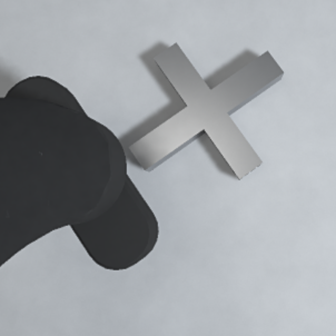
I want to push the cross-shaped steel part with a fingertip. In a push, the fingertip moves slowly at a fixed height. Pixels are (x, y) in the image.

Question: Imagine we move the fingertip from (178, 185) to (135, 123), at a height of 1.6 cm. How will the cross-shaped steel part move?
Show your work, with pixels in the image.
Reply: In the image, it goes mostly up.
The center of mass is at (208, 111).
The push's line passes left of the center of mass.
Pushing up, left of the center of mass, turns it clockwise.
Answer: It slides, and turns clockwise by about 30° (seen from above).
